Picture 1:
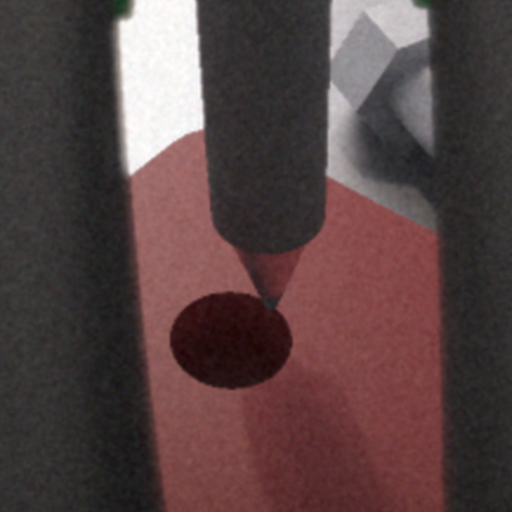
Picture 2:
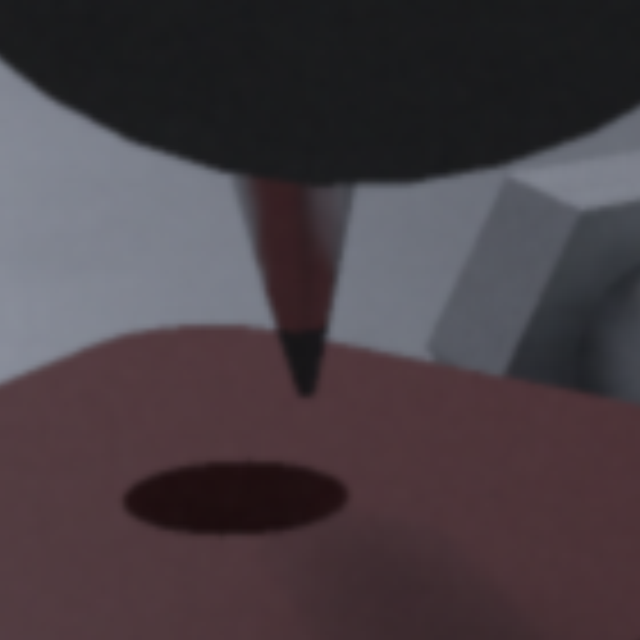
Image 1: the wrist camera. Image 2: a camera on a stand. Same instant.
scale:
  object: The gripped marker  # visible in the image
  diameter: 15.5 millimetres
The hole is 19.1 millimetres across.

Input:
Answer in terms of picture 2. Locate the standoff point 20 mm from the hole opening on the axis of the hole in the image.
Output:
[230, 267]
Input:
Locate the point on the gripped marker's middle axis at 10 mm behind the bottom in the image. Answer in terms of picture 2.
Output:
[300, 277]
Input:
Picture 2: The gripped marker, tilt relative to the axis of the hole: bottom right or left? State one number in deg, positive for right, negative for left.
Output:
2.2
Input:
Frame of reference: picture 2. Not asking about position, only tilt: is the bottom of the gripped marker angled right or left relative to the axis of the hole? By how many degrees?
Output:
right, 2.2 deg
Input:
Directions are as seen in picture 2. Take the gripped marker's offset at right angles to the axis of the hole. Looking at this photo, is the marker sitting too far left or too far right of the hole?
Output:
It's sitting too far right.
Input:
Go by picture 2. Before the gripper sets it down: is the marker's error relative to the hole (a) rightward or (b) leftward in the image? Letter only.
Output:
a
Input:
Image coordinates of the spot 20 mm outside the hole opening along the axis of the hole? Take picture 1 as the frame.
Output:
[229, 277]
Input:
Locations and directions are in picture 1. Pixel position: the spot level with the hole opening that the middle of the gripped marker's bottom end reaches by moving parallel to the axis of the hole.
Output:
[270, 330]
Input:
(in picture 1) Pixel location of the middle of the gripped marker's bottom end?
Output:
[271, 306]
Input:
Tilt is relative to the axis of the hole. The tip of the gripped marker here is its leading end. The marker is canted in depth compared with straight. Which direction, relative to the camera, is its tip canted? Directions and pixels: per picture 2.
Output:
Toward the camera
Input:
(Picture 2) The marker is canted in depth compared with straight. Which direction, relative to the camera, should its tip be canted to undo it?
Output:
Away from the camera
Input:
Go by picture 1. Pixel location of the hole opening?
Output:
[230, 339]
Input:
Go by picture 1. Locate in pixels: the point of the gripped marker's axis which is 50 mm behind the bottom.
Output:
[264, 78]
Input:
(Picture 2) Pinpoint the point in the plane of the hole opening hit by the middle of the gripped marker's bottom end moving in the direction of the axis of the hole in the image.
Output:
[308, 488]
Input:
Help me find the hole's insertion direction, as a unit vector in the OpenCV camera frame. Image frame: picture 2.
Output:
[0.05, 0.91, 0.42]
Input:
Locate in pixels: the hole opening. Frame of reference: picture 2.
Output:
[235, 497]
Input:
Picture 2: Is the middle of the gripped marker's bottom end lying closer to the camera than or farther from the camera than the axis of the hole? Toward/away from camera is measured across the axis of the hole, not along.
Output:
farther
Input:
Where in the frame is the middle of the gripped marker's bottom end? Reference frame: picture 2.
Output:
[306, 394]
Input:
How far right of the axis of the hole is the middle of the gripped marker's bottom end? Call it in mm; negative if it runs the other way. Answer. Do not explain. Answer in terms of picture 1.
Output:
6.1
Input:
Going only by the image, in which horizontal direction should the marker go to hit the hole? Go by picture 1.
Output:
Leftward
